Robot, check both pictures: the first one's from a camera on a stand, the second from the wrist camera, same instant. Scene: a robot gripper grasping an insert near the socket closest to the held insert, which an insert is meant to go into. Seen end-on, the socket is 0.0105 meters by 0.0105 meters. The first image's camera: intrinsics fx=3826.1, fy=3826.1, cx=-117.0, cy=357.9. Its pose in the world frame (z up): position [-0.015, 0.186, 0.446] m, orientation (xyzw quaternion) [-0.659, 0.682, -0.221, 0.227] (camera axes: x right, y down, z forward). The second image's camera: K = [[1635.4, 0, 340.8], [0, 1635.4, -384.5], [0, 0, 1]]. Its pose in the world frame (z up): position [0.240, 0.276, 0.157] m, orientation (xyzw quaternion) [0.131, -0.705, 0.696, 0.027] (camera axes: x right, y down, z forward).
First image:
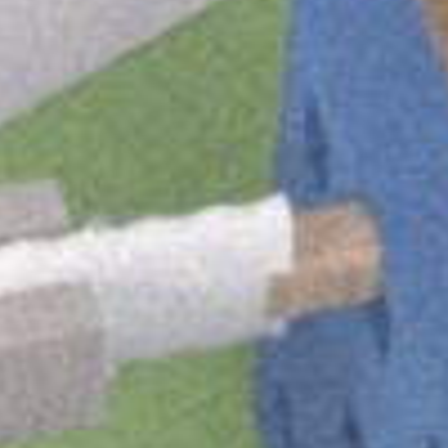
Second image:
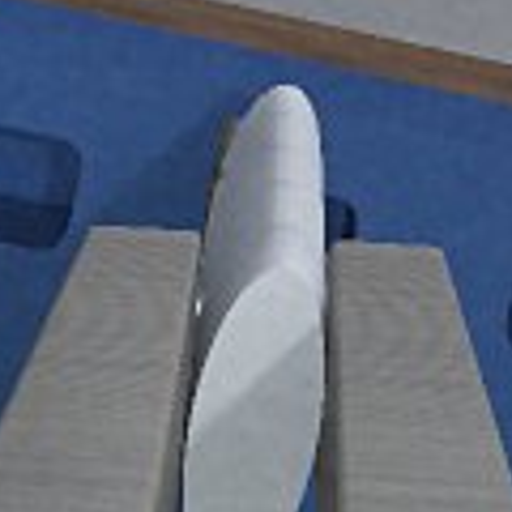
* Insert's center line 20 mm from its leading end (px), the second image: (260, 267)
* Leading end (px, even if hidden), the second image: (264, 172)
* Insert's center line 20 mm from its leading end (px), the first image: (199, 281)
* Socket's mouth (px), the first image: (375, 311)
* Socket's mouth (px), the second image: (293, 247)

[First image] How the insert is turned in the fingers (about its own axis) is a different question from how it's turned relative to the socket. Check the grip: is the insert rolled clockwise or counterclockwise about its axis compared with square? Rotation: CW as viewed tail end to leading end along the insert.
Clockwise
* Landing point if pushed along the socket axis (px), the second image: (264, 171)
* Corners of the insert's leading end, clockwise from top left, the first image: (360, 197), (382, 254), (376, 302), (354, 246)

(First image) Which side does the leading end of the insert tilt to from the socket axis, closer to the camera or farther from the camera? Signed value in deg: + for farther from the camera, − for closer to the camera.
0
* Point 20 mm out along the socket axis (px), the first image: (207, 341)
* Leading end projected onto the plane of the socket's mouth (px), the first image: (370, 249)

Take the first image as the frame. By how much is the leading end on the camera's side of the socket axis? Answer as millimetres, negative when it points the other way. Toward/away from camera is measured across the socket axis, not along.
3

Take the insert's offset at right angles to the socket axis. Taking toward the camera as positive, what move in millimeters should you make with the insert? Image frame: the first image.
-3 mm
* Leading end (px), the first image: (368, 250)
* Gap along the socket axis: 0 mm
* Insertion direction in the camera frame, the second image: [-0.02, -0.03, 1.00]
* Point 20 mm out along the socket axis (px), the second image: (292, 353)
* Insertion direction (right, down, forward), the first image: [0.98, -0.17, 0.11]

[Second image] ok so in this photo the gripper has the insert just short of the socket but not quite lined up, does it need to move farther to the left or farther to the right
farther to the right

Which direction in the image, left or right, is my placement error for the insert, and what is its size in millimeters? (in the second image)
Left, 3 mm
